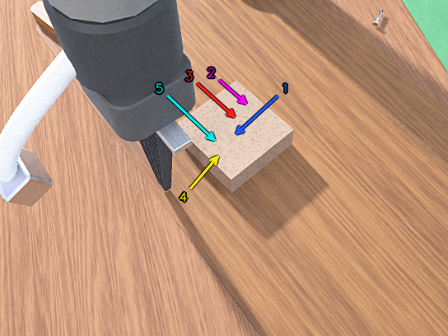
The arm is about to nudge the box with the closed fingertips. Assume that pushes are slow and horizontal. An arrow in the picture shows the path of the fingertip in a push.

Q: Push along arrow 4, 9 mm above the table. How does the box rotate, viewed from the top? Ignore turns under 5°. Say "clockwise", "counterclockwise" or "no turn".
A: no turn
